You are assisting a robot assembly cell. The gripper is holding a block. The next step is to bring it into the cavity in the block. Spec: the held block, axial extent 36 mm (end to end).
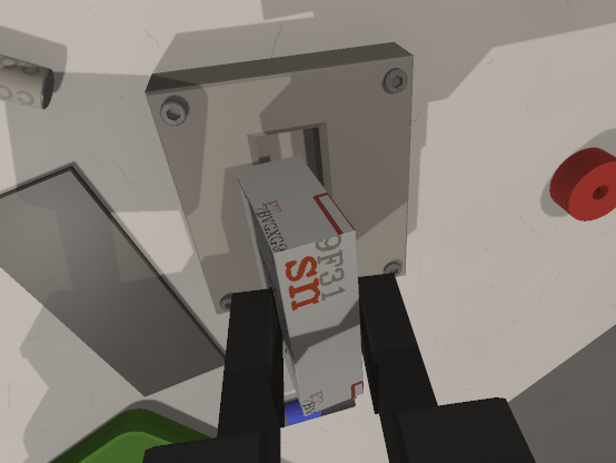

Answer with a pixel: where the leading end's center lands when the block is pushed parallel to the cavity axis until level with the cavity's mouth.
[277, 220]
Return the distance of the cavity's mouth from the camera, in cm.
13.7 cm
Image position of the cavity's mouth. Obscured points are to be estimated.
[299, 216]
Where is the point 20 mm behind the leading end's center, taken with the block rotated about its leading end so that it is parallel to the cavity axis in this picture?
[292, 292]
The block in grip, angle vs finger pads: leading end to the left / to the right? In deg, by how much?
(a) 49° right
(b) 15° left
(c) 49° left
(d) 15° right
b
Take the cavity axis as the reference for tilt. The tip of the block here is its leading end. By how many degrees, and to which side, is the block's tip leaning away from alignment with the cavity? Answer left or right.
9 degrees, left
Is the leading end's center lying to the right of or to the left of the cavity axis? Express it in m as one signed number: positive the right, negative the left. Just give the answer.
-0.0068
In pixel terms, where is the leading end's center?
[282, 244]
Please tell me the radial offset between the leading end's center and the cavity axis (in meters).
0.0069
